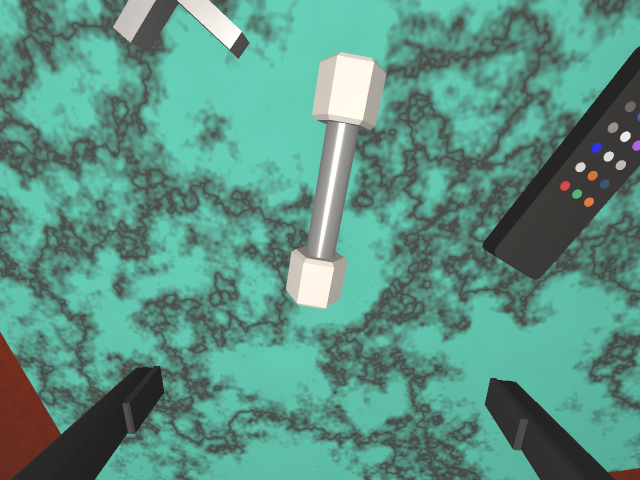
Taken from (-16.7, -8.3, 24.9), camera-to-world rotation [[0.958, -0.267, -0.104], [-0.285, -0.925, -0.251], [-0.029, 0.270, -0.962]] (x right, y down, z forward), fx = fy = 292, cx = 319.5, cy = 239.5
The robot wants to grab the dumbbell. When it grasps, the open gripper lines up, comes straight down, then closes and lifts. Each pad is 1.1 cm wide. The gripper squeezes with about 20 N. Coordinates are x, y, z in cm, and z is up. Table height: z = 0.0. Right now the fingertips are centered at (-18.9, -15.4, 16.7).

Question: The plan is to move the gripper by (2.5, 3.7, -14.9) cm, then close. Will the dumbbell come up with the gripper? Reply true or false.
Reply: true
